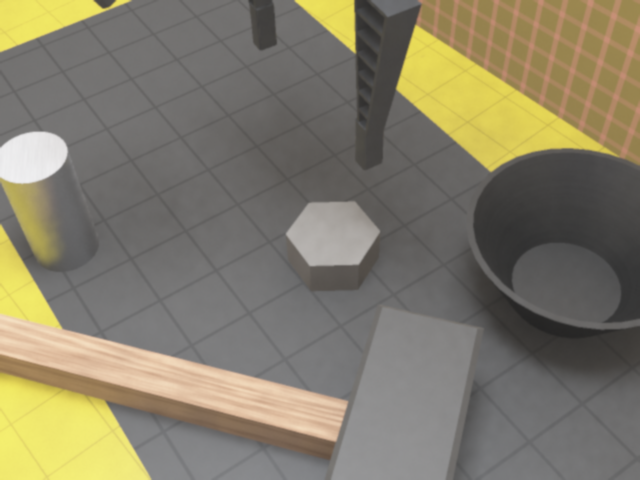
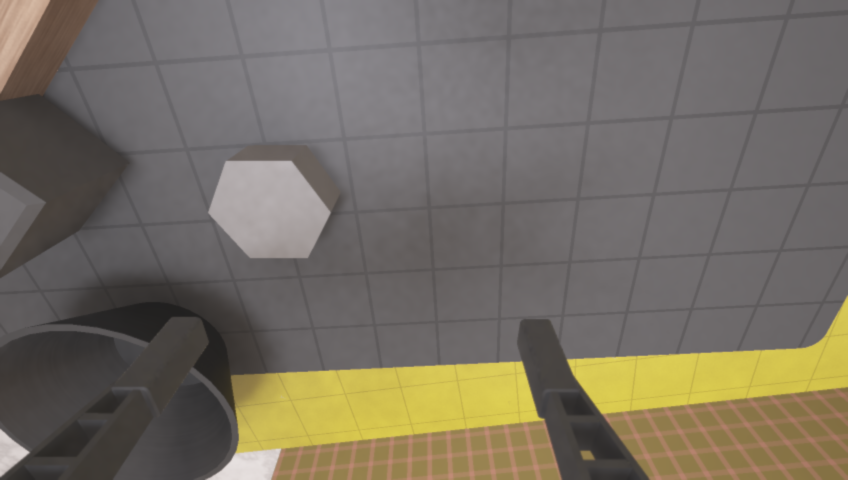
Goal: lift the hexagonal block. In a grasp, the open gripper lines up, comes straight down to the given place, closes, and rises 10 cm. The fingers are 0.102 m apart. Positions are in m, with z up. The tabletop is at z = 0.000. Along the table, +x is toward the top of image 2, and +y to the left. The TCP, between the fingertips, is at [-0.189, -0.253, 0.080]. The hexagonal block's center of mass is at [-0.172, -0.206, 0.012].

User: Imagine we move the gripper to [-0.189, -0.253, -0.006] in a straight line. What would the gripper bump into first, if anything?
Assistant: The hexagonal block
